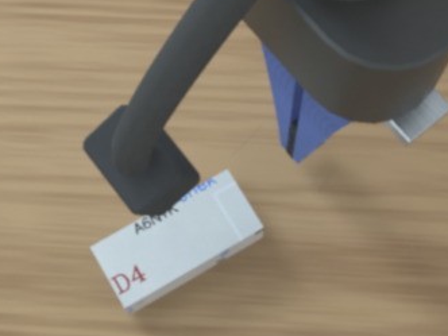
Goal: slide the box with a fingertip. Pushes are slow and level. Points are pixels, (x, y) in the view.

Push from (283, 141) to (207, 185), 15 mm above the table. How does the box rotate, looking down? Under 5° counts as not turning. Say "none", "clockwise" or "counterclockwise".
counterclockwise
